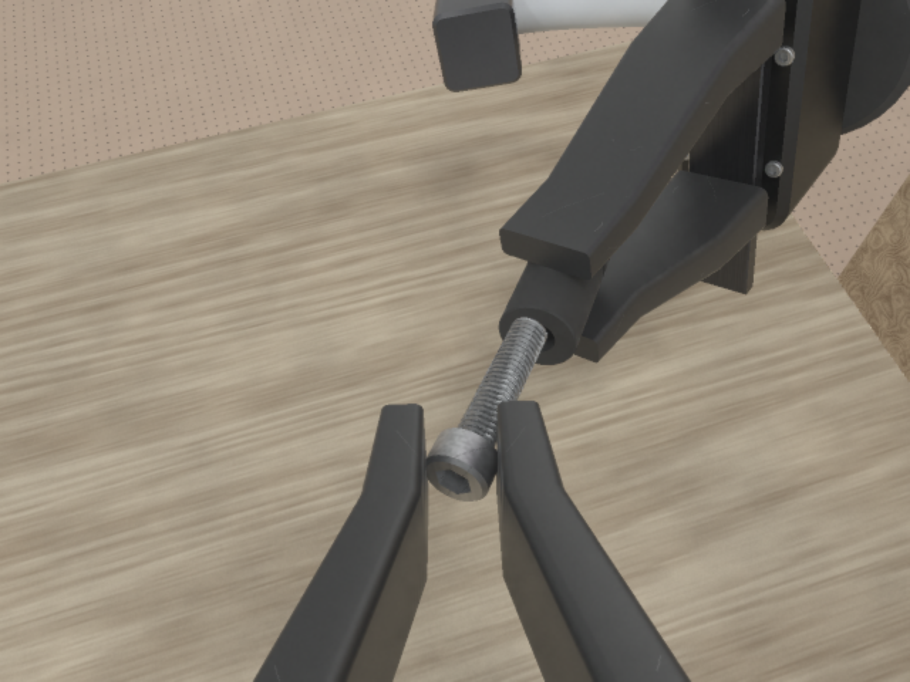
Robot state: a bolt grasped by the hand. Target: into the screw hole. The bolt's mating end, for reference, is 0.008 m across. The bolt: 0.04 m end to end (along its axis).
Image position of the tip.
[529, 331]
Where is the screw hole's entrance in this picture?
[536, 337]
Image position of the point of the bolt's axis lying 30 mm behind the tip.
[474, 439]
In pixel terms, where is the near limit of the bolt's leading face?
[534, 319]
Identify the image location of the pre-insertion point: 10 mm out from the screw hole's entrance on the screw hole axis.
[522, 370]
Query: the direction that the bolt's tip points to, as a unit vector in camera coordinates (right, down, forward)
[0.39, -0.66, 0.64]
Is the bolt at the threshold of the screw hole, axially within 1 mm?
No
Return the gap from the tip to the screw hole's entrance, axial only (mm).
4.1 mm
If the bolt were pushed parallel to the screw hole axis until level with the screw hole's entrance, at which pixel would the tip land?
[535, 317]
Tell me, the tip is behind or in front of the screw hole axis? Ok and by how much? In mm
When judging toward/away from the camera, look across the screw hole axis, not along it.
In front, 5.4 mm
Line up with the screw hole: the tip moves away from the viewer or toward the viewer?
Away
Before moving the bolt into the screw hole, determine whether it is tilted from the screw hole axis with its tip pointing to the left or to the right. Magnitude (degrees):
Right, 2.2 deg
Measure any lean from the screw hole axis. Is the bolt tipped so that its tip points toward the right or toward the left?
Its tip points toward the right.
